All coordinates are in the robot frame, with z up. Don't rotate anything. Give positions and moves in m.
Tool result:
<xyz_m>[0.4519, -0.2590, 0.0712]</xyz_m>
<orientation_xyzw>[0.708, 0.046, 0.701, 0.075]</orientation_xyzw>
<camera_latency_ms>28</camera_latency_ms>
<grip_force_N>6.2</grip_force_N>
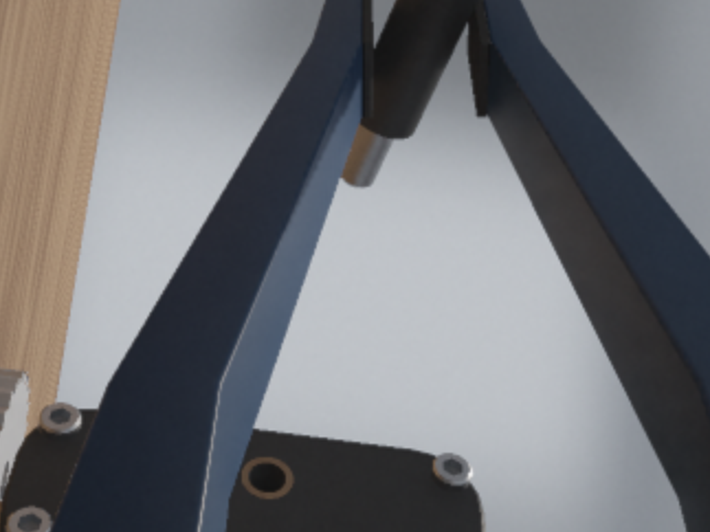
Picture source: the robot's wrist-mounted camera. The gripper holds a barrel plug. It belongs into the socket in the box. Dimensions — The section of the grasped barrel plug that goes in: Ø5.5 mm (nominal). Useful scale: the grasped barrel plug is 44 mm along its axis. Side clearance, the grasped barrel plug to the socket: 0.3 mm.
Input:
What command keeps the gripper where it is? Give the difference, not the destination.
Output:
[0.0000, 0.0000, 0.0000]
